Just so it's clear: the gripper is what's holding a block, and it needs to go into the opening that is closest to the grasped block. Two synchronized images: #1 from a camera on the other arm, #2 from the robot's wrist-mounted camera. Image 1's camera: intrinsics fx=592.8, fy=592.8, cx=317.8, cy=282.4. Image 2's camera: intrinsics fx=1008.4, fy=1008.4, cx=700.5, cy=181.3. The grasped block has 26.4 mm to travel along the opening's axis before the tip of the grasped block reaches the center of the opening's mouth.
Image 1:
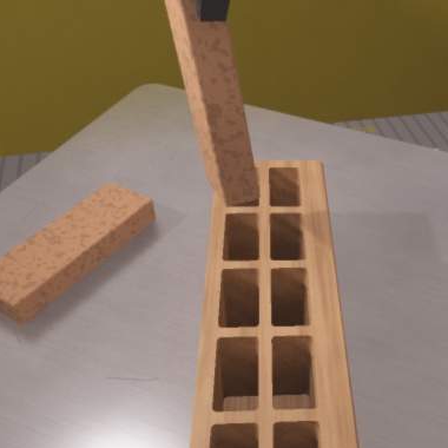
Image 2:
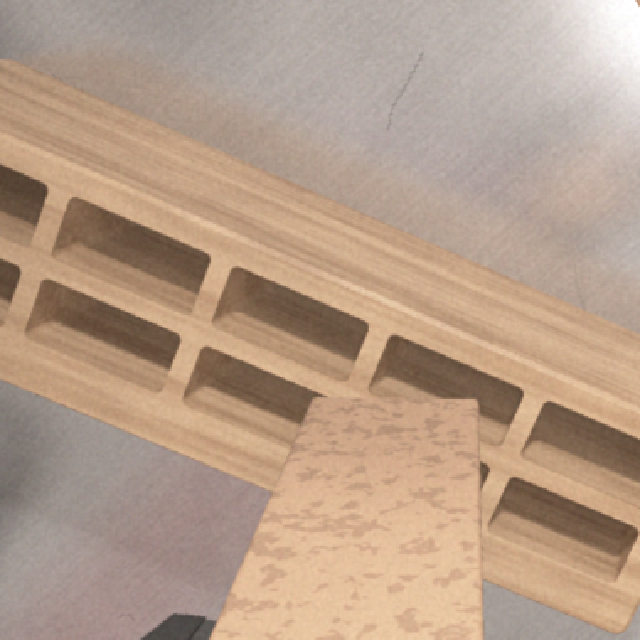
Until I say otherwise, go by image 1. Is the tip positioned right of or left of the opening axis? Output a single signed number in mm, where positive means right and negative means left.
-2.3

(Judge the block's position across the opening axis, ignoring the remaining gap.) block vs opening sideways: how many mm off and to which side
2.3 mm, left

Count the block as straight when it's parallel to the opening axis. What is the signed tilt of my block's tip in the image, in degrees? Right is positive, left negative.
8°

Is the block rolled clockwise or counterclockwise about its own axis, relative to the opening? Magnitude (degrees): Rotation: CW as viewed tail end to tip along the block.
Counterclockwise, 19 degrees

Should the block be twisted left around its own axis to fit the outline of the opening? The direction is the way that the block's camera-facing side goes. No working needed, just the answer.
Yes

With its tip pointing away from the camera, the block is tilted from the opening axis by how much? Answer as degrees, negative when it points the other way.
-12

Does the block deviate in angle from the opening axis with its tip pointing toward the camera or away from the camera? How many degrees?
Toward, 12 degrees

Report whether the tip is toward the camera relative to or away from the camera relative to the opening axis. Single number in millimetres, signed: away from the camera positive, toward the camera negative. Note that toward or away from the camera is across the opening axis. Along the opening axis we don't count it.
-3.3

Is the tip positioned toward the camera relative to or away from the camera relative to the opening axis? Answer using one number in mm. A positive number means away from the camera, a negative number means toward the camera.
-3.3
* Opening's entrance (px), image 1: (241, 235)
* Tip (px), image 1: (233, 188)
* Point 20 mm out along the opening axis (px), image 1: (239, 197)
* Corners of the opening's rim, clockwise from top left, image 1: (225, 213), (259, 212), (259, 260), (222, 261)
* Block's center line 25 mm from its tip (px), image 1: (219, 125)
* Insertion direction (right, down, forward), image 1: [-0.05, 0.71, 0.71]
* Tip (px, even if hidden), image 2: (394, 432)
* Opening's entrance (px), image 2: (446, 391)
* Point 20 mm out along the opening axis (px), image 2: (418, 433)
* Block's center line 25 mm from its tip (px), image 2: (383, 493)
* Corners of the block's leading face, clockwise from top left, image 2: (315, 399), (475, 401), (471, 464), (312, 464)
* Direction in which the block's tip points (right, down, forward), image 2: [-0.22, -0.14, 0.96]
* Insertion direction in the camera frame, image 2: [0.01, -0.20, 0.98]
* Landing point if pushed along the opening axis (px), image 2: (434, 376)
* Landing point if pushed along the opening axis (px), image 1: (236, 241)

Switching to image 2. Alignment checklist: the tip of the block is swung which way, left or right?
left

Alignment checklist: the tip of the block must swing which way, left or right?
right

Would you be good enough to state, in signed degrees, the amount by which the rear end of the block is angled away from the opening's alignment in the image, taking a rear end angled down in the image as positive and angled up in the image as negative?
-3°

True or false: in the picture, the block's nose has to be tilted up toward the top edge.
True
